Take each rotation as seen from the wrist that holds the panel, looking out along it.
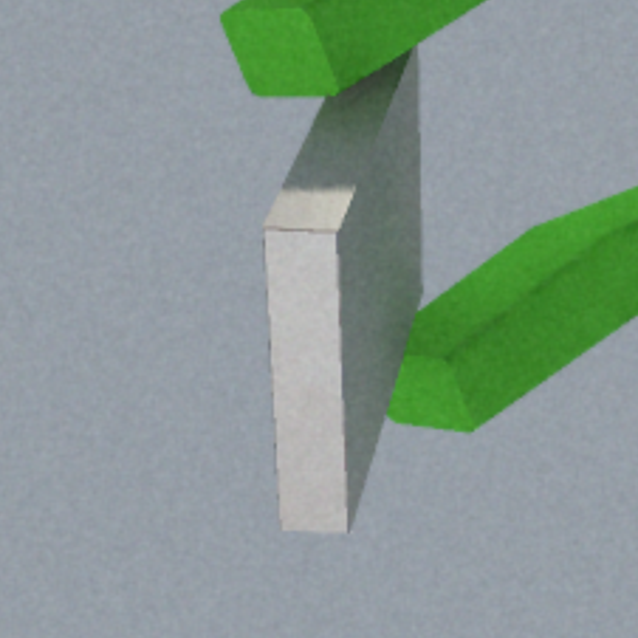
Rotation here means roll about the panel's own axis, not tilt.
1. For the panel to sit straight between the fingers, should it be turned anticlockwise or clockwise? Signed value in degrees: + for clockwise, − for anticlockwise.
19
